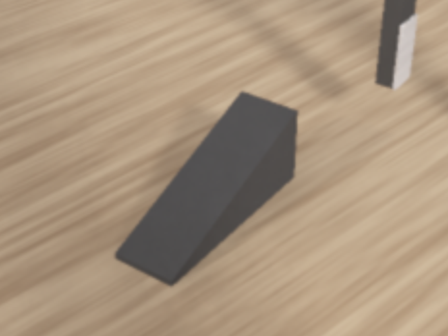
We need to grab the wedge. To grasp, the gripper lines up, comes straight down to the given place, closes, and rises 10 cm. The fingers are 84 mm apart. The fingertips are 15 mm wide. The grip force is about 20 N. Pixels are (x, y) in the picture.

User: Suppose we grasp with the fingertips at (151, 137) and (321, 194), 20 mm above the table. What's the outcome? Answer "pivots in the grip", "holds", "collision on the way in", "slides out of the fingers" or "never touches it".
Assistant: holds
